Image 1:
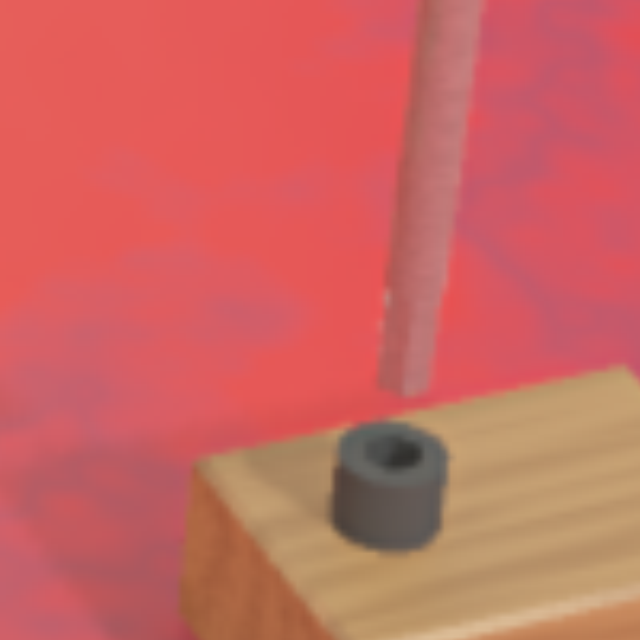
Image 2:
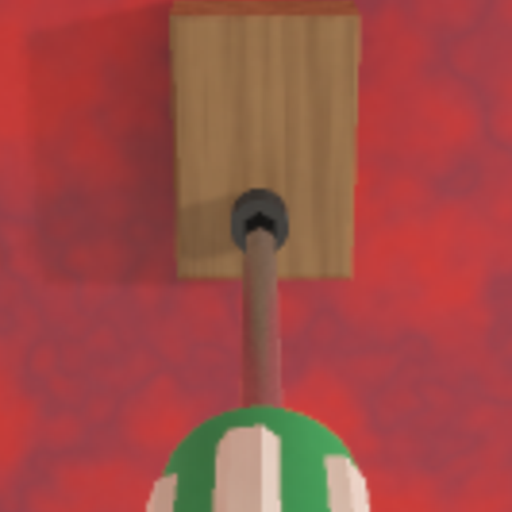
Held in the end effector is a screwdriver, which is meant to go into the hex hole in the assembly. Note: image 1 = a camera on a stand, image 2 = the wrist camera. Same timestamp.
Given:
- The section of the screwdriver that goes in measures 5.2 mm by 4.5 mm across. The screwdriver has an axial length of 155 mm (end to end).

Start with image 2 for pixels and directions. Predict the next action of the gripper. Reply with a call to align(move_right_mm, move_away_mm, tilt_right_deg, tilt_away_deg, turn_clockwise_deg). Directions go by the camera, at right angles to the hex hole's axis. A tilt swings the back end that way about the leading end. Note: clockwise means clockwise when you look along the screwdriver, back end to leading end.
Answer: align(0.0, 0.0, 0, 0, 0)
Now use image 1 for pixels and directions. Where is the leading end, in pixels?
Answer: [402, 382]
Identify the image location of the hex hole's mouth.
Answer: [393, 452]
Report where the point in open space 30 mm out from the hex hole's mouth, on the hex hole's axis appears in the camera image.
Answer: [431, 157]
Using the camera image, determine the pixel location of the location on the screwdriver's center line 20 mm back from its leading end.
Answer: [427, 184]
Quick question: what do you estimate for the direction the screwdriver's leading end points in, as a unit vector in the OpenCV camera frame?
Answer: [0.01, 0.84, 0.54]
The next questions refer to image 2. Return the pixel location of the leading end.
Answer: [260, 242]
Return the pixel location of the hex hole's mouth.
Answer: [259, 228]
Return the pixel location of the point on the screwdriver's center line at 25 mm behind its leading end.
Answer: [260, 296]
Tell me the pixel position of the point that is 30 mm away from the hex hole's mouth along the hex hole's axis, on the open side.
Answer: [260, 289]
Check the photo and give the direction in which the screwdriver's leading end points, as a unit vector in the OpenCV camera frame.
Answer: [0.00, -0.45, 0.90]
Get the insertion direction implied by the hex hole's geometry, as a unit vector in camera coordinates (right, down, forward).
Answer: [0.00, -0.44, 0.90]
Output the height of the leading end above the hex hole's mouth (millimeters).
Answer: 7.4 mm
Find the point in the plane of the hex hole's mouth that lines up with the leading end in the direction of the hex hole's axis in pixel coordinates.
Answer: [259, 228]
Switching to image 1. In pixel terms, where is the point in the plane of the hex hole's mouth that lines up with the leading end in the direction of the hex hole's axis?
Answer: [393, 453]
